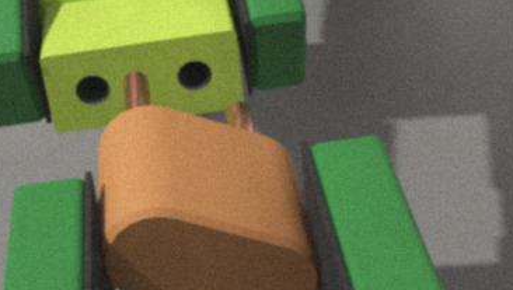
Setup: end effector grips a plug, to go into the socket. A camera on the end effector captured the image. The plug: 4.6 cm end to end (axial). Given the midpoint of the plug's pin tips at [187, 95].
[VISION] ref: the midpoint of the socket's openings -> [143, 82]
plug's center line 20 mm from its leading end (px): [196, 162]
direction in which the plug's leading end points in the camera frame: [-0.05, -0.51, 0.86]
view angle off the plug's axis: 32°
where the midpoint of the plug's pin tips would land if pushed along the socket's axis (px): [182, 62]
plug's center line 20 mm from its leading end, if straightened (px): [196, 162]

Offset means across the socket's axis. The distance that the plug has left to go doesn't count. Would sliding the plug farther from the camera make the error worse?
No

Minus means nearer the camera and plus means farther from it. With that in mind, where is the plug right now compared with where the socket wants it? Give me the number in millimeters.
-3.3 mm

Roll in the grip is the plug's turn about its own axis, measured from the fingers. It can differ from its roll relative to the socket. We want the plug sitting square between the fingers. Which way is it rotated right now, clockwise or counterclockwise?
Right now it's rotated clockwise, by 28°.

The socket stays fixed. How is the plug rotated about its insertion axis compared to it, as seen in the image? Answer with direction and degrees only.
clockwise 28 degrees

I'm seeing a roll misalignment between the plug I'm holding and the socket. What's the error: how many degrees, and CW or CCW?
28° CW

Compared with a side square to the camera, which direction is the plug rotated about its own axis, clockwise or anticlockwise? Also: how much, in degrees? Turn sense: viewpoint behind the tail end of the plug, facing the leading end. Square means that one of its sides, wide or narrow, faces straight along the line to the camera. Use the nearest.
28° clockwise
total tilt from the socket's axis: 0°
